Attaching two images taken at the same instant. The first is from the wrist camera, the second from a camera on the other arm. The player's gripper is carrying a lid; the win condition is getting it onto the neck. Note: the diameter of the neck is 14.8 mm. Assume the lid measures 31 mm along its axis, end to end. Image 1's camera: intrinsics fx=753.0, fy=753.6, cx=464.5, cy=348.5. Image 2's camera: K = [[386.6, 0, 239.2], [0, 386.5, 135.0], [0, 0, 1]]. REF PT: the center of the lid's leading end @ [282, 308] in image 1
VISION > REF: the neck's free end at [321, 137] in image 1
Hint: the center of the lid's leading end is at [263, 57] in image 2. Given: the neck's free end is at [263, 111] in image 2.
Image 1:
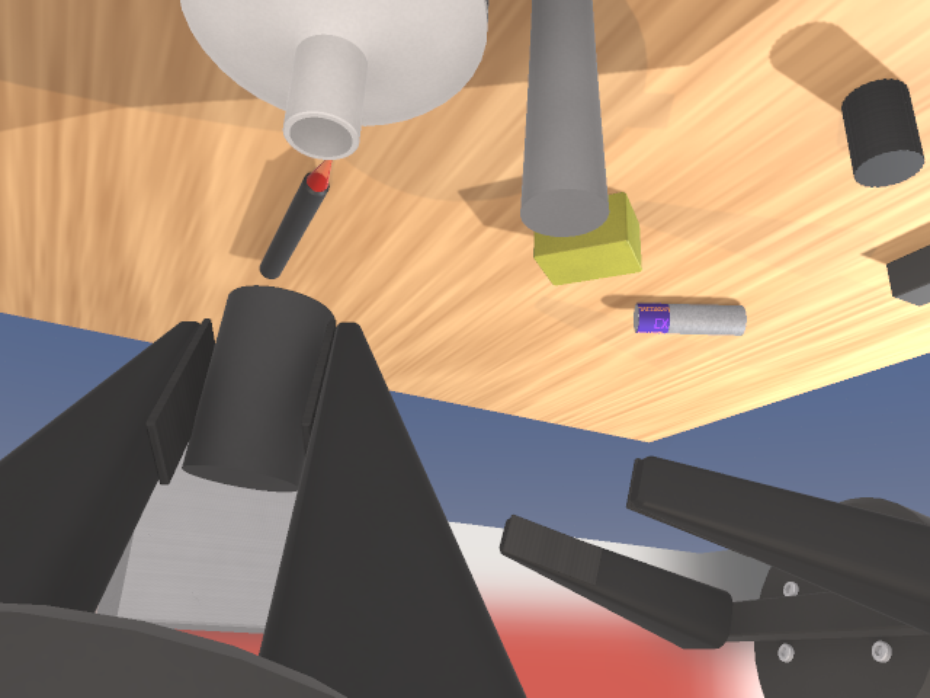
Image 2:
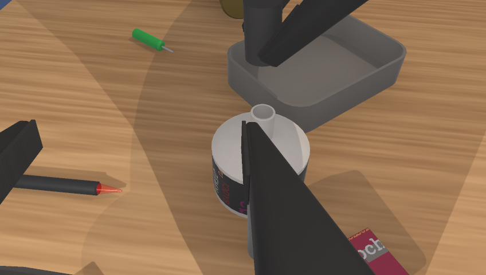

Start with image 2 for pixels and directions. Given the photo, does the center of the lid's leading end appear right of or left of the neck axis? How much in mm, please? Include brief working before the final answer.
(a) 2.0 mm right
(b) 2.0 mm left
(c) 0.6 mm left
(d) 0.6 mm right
Leading end at [263, 57], neck at [263, 111]
Gap along the axis ≈ 36.5 mm
Pushed straight on, it lands at [259, 109]
Its miss has a component of 3.4 px left
Scale that way ≈ 1.69 px/mm
Offset = 3.4 / 1.69 = 2.0 mm
Answer: b
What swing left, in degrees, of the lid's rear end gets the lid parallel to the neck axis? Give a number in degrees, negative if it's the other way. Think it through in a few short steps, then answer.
Leading end at [263, 57]
20 mm back along its center line: [262, 21]
If it were straight, that would be at [265, 23]
The difference has a component of 2.4 px left
At about 2.03 px/mm, that's 2.4 / 2.03 = 1.2 mm
Its rear end leans asin(1.2 / 20) = 3° that way, so its leading end points right
Answer: -3
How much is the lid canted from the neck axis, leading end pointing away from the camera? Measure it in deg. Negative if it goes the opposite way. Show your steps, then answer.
If it were straight, the lid would be seen about 56° from end-on
It's seen about 60° from end-on
Its rear end leans 60 - 56 = 4° away from the camera, so its leading end points toward the camera
Answer: -4
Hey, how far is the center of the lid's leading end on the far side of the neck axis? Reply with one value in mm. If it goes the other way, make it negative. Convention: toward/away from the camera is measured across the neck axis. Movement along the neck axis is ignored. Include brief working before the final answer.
Image 2: leading end at [263, 57], neck at [263, 111]
Image 1: leading end at [282, 308], neck at [321, 137]
Let g be the gap along the axis, d the offset away from image 2's camera, and s the offset to the right in image 2
s ≈ -2.0 mm
In image 2 it looks 28.6 mm out along the axis: 0.74 g + 0.67 d = 28.6
In image 1 it looks -2.6 mm across the axis (right is positive): -0.98 d + 0.17 s = -2.6
Solving: g = 36.6 mm, d = 2.3 mm
Answer: 2.3
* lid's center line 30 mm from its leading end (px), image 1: [242, 474]
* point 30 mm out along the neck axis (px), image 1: [302, 274]
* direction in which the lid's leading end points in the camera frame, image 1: [0.13, -0.93, 0.35]
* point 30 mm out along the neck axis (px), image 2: [265, 70]
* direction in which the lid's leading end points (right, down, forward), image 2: [0.04, 0.75, 0.66]
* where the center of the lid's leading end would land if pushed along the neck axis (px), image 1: [307, 140]
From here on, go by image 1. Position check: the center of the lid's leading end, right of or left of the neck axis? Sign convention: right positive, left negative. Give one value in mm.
-2.6
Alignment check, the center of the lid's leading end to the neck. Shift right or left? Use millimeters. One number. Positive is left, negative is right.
-2.6
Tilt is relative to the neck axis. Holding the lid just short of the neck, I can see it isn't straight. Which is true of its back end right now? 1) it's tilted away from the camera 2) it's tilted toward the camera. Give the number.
1
